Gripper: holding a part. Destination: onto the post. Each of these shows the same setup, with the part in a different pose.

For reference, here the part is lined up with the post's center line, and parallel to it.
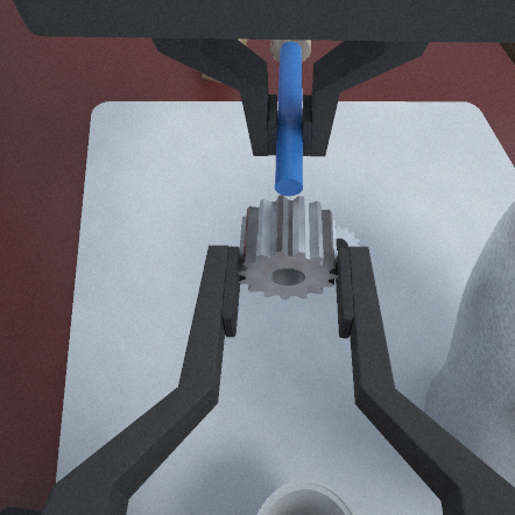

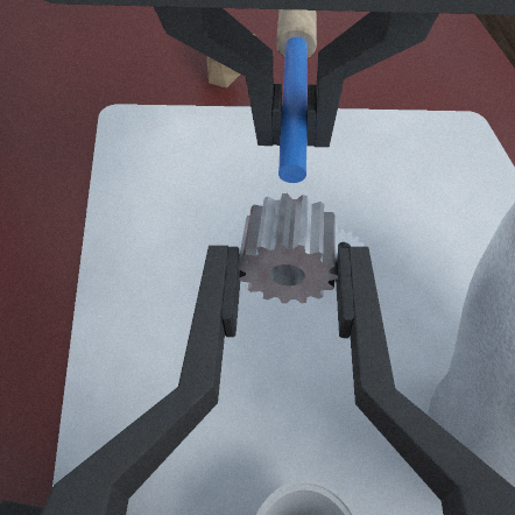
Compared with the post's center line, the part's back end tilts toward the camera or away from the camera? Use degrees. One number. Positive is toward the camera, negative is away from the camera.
5
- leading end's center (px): (291, 225)
